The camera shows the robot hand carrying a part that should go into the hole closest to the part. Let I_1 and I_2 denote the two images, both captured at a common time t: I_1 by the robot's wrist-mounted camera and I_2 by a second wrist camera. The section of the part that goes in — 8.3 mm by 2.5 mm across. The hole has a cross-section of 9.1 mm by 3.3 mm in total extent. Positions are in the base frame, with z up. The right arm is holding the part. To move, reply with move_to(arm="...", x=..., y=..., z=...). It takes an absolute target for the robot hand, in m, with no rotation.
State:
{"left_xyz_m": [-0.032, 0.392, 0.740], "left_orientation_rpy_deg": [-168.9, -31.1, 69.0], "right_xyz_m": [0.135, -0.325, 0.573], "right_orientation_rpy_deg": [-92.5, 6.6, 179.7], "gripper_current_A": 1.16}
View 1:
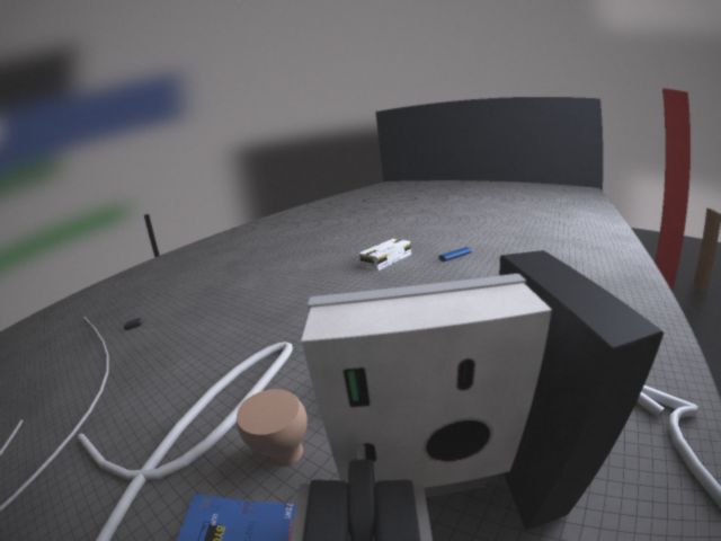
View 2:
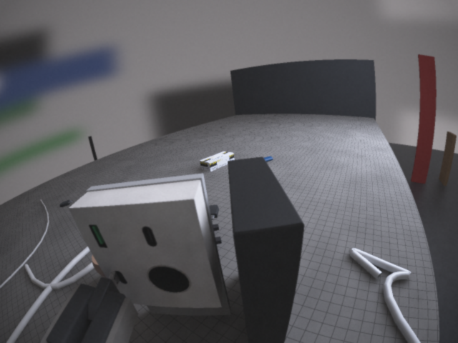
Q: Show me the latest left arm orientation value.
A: [-168.9, -31.1, 69.0]
